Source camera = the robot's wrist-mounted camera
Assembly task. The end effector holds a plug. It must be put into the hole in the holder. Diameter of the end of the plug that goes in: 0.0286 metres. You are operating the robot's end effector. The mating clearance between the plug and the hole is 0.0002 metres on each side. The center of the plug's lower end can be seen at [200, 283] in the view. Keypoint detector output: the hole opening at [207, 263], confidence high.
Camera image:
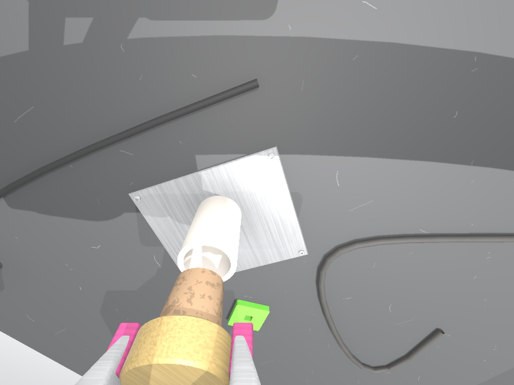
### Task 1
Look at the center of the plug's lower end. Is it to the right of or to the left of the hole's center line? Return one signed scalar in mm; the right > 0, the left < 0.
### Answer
-0.9
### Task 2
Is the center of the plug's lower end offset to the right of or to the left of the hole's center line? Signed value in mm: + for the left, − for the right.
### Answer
0.9
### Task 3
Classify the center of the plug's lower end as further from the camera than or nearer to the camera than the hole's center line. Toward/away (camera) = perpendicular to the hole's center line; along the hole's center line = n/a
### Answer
nearer
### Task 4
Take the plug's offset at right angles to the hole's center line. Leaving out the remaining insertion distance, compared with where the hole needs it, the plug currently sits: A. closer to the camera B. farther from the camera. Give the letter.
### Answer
A
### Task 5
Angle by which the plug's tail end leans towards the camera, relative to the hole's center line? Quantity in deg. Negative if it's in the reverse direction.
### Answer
-3
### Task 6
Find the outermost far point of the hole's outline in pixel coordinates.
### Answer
[203, 279]
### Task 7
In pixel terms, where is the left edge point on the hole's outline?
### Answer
[183, 259]
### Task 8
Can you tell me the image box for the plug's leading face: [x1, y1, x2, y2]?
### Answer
[177, 267, 223, 297]
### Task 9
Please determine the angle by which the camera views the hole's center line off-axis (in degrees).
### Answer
46°
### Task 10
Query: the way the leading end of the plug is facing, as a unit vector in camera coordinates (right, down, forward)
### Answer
[0.00, -0.51, 0.86]
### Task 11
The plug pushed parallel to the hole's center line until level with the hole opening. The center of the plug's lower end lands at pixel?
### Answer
[206, 259]
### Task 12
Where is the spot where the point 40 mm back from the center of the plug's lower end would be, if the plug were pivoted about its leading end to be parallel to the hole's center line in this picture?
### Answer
[178, 369]
